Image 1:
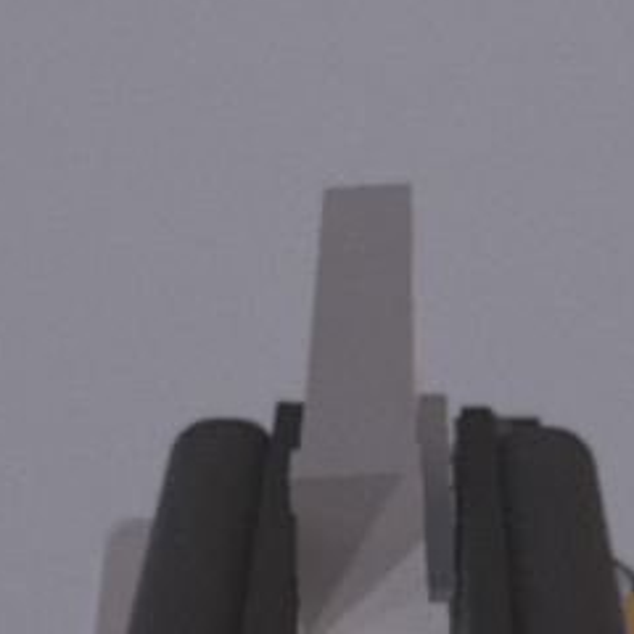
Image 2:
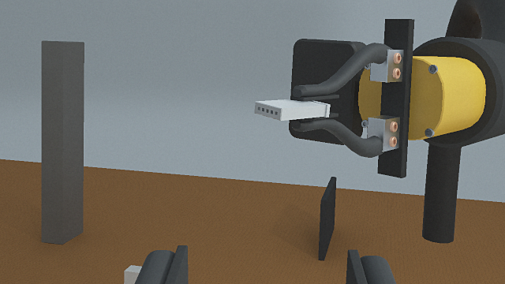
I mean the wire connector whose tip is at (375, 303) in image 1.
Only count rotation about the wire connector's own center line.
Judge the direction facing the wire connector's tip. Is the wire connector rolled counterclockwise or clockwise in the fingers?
clockwise

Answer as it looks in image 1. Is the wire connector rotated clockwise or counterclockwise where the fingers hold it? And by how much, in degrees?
counterclockwise, 5 degrees

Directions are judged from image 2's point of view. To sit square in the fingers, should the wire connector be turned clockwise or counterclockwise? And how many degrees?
counterclockwise, 5 degrees
